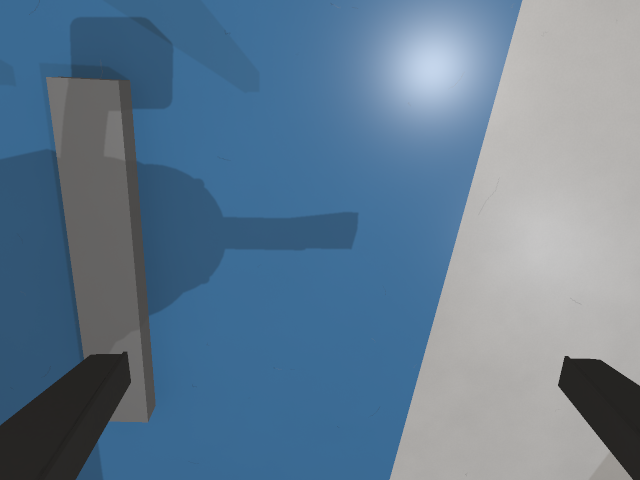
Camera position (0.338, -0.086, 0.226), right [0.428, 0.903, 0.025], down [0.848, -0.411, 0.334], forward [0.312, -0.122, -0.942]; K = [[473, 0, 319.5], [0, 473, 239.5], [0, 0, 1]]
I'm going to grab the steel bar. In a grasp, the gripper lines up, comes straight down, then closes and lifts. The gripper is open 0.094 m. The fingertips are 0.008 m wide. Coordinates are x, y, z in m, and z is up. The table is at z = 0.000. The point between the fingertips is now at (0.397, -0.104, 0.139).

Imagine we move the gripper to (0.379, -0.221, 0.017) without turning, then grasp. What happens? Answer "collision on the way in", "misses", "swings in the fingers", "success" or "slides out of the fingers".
misses
